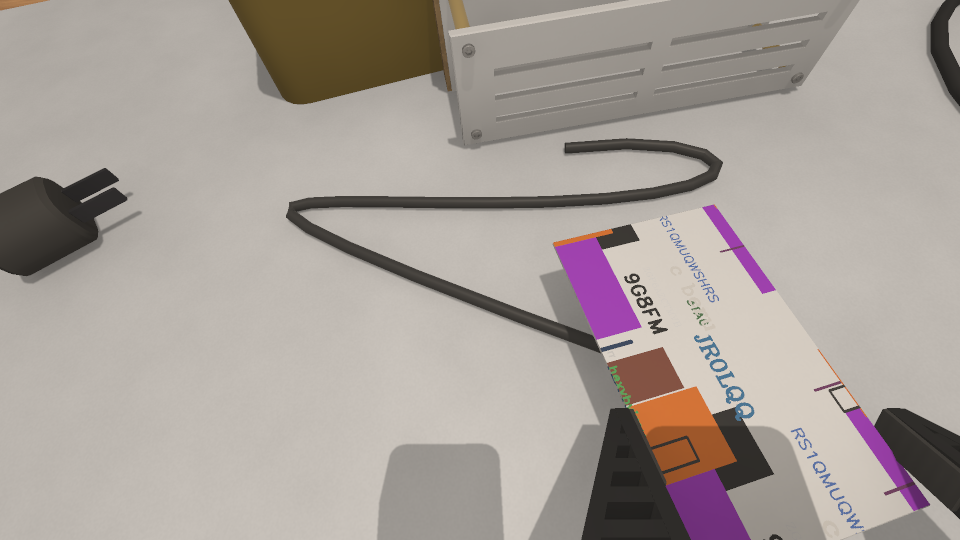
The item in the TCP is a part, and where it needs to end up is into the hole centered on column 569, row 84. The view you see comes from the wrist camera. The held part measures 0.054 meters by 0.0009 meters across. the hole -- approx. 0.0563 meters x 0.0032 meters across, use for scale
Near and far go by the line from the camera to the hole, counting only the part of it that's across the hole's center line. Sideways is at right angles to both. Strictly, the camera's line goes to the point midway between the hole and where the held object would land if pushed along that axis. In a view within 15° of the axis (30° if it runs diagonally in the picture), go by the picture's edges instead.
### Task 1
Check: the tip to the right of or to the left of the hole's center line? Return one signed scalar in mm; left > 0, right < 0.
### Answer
-1.6
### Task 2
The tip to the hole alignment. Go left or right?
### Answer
left
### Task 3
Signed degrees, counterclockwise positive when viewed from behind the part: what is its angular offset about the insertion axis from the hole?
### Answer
-5
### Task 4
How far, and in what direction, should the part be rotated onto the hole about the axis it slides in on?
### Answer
5 degrees counterclockwise
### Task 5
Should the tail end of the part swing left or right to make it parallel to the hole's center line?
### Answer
left
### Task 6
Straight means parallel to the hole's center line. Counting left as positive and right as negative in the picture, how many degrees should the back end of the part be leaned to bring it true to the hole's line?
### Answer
5°
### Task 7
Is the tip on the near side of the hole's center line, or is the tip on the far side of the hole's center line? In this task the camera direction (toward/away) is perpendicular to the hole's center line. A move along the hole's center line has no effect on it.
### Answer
far side
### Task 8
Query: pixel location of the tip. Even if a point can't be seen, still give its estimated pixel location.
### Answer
(635, 223)
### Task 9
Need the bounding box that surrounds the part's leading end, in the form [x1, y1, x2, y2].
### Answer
[556, 204, 710, 242]
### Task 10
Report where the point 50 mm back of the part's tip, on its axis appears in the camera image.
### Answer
(726, 380)
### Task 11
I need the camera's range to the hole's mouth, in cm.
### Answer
17.5 cm
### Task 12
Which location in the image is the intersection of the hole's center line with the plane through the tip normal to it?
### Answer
(627, 219)
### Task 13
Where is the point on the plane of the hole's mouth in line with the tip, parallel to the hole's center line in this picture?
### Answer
(577, 90)
